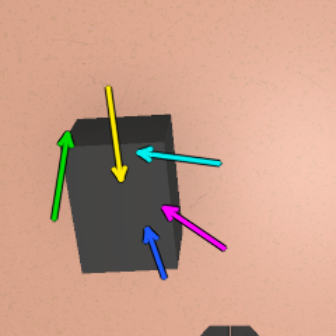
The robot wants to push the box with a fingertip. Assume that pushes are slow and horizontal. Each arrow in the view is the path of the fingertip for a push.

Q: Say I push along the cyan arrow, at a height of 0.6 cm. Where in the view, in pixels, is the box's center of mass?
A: [126, 193]

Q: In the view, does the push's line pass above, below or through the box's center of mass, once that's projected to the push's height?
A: Above it

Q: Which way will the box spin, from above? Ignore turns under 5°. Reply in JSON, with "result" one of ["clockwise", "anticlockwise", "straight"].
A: {"result": "anticlockwise"}
